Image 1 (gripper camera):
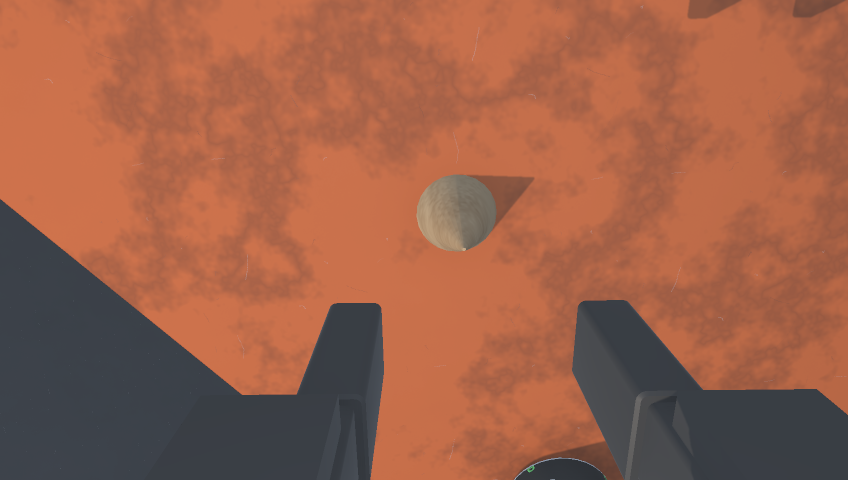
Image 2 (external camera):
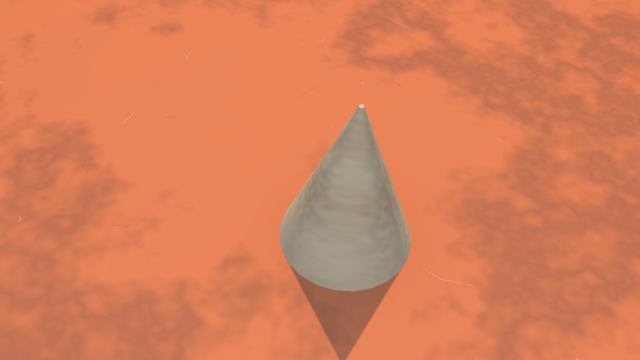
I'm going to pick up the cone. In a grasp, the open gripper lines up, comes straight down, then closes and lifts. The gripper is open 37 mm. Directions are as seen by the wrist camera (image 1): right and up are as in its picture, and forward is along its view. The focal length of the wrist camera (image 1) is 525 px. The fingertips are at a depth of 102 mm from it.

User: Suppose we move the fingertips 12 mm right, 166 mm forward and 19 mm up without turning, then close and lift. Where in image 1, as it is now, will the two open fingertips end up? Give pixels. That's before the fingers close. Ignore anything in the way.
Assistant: [431, 240] and [504, 239]

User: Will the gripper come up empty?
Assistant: No

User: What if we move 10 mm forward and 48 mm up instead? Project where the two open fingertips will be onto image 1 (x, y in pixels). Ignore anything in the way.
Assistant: [386, 106] and [560, 104]

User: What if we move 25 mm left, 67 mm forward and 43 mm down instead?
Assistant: [321, 432] and [436, 431]

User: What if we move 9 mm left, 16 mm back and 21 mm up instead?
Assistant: [317, 228] and [545, 226]

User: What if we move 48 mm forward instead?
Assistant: [396, 307] and [525, 306]

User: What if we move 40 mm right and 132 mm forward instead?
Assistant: [496, 283] and [579, 282]

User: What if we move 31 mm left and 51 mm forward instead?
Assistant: [291, 306] and [418, 305]

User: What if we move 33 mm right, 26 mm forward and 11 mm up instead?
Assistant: [528, 276] and [680, 274]
